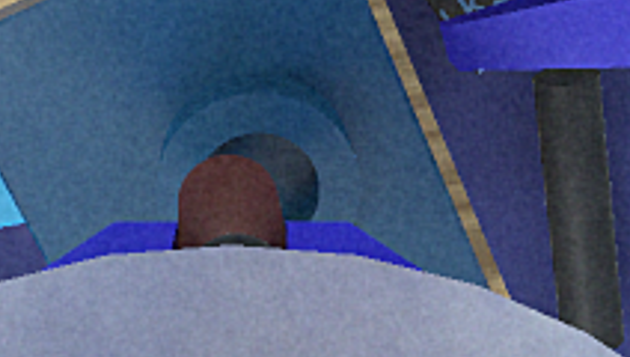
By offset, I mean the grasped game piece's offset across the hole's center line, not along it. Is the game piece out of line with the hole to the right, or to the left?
left
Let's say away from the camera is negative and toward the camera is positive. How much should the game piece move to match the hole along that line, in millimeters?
-2.3 mm
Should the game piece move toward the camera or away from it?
away
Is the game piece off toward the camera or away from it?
toward
